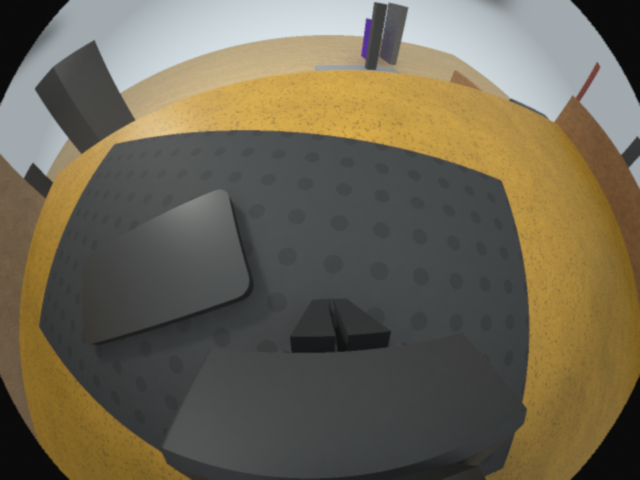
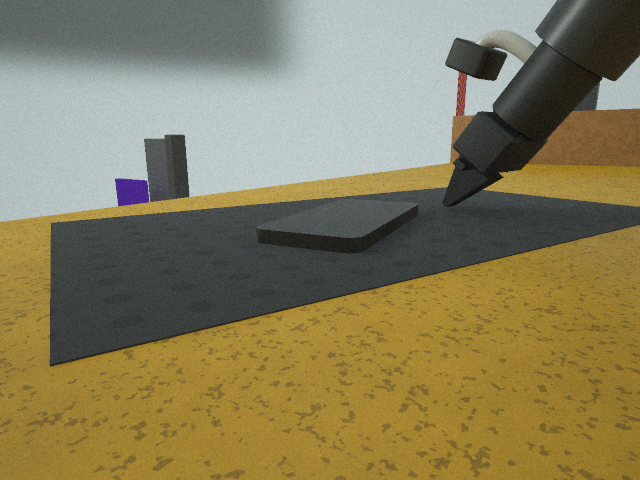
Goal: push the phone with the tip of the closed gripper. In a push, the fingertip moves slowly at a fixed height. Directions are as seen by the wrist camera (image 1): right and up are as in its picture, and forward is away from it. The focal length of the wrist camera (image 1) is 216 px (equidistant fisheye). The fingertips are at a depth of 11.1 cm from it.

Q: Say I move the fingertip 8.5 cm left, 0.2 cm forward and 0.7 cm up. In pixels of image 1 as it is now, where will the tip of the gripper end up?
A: (188, 282)

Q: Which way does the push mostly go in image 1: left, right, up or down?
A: left

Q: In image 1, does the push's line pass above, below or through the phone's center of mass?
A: Through it

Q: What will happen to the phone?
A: It slides along with almost no turn.
